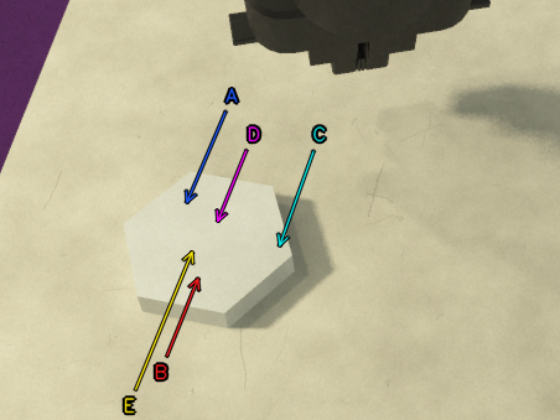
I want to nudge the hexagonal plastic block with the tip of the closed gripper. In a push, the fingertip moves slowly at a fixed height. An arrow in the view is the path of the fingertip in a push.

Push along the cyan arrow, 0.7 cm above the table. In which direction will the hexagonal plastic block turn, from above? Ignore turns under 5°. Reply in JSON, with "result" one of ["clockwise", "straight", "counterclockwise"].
{"result": "clockwise"}
